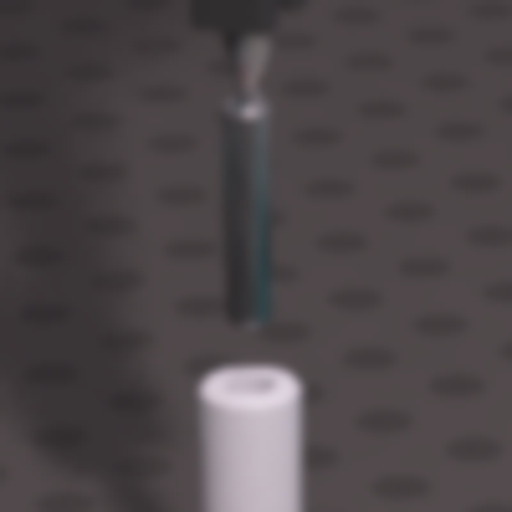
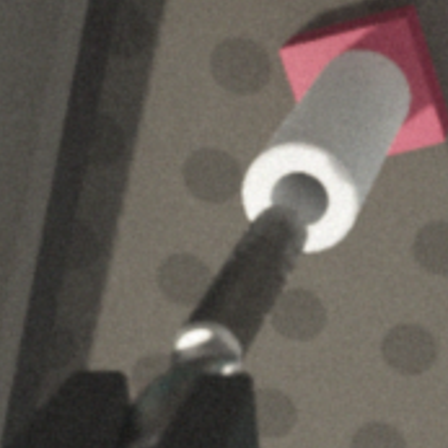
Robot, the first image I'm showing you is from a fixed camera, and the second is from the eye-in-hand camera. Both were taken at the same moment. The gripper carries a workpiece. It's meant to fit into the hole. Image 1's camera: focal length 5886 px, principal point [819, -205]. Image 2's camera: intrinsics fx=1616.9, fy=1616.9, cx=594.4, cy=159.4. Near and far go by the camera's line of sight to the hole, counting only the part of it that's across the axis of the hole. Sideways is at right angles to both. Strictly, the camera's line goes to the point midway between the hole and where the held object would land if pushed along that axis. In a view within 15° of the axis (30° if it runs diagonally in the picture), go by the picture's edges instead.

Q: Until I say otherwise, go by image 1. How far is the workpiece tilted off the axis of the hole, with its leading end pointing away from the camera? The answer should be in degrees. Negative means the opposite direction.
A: -0.1
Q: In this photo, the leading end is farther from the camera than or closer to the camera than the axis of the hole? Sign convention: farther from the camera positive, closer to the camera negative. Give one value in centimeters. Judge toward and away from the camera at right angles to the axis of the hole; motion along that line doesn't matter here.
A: 0.00
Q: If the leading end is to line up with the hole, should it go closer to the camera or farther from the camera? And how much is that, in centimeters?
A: 0.00 cm
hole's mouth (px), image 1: [249, 385]
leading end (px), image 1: [248, 320]
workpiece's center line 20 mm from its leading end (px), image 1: [246, 154]
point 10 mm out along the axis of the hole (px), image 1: [248, 303]
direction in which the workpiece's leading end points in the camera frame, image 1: [-0.02, 0.96, 0.29]
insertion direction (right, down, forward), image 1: [-0.02, 0.95, 0.30]
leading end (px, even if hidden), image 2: [281, 229]
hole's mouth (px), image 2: [299, 199]
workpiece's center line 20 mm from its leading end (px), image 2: [225, 322]
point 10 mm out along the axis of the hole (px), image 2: [276, 238]
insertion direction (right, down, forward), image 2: [0.04, -0.33, 0.94]
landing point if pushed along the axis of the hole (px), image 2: [299, 199]
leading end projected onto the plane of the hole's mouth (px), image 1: [249, 385]
